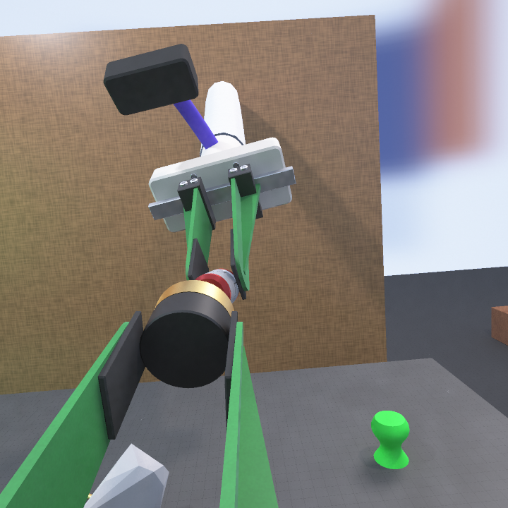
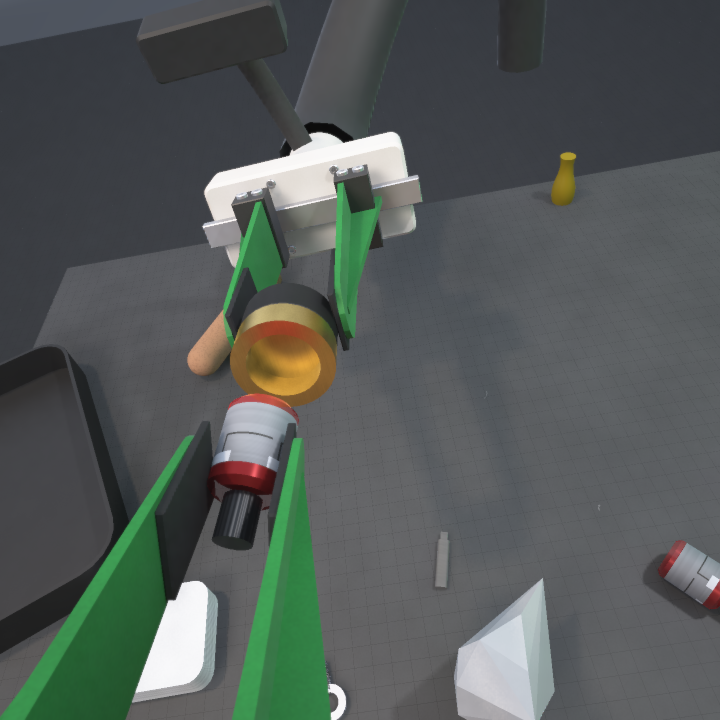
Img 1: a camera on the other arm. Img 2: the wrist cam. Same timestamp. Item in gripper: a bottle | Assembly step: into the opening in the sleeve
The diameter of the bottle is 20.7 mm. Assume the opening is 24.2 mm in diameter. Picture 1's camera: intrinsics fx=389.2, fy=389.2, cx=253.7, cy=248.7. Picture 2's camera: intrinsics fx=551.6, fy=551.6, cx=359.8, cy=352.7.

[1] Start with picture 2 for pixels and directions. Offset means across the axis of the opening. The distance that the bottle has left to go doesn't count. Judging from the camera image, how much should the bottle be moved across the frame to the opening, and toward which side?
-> 2.7 mm toward the right

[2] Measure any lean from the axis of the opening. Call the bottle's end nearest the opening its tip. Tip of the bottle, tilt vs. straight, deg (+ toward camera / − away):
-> 19.2°

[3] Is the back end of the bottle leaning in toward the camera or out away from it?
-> away

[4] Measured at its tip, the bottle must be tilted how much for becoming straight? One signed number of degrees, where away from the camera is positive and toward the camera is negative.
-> +19.2°

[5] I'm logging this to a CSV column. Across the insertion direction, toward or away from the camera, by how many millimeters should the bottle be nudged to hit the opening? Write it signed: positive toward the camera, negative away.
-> 2.0

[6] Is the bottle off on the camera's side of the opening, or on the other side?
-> the other side

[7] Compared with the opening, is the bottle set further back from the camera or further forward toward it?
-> Further back

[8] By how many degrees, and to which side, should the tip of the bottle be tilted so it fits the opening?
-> 1.8° to the left

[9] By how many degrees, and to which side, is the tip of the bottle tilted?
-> 1.8° to the right
